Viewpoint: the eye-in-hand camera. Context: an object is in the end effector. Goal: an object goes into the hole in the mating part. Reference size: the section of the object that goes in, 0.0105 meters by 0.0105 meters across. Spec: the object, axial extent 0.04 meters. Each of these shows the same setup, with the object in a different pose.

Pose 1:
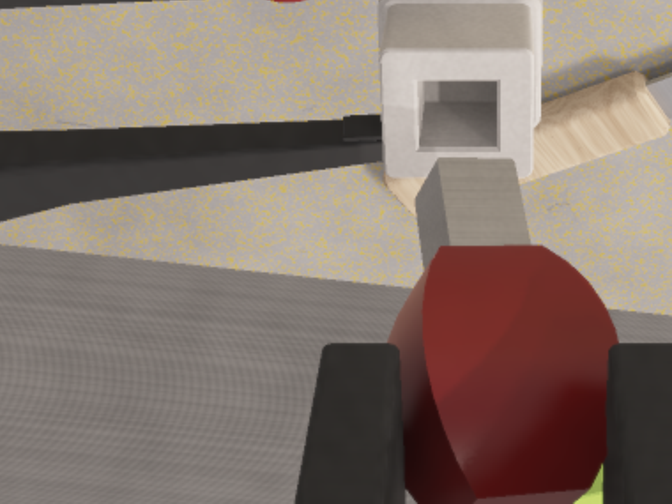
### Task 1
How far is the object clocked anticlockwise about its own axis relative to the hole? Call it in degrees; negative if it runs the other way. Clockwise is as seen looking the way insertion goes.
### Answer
-17
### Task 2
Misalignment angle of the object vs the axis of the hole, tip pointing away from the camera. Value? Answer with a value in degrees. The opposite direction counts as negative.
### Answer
-26

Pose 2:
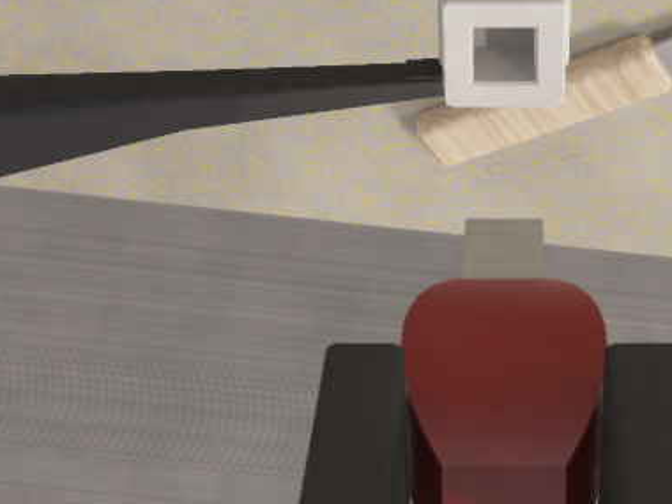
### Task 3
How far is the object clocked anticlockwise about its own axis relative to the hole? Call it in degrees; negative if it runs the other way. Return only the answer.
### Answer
0
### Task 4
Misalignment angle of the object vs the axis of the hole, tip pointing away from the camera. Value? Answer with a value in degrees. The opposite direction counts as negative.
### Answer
0

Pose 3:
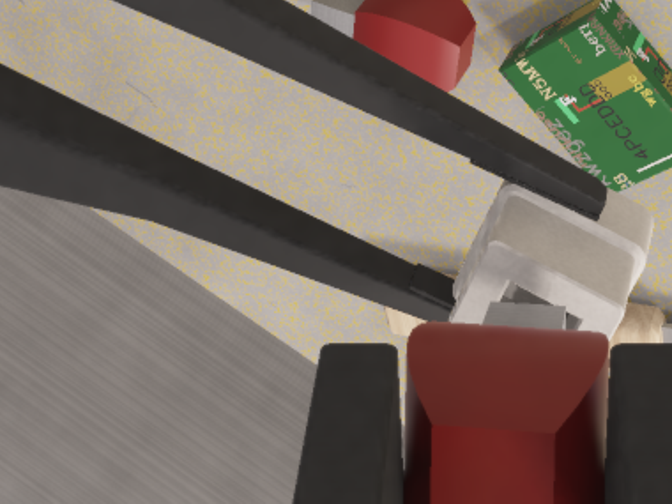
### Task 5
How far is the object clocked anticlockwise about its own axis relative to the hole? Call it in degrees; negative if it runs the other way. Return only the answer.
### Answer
25
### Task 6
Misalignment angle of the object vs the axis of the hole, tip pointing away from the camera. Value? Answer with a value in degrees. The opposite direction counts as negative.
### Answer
17

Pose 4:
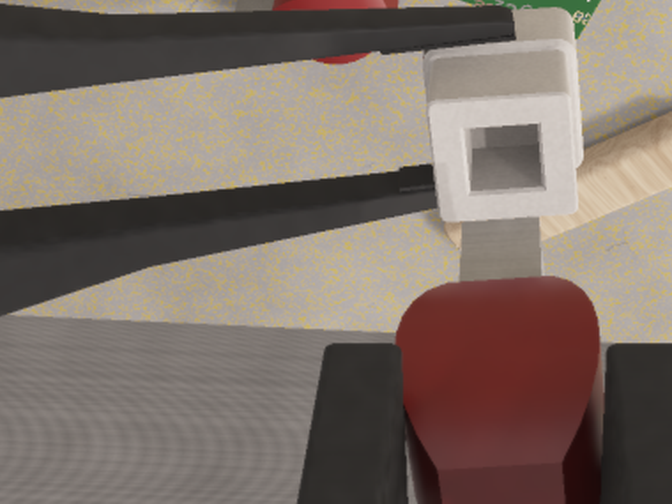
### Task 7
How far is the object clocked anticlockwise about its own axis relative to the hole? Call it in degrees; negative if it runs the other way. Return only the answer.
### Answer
0
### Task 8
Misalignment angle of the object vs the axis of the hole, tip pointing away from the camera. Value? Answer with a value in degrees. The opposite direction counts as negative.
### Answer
-3
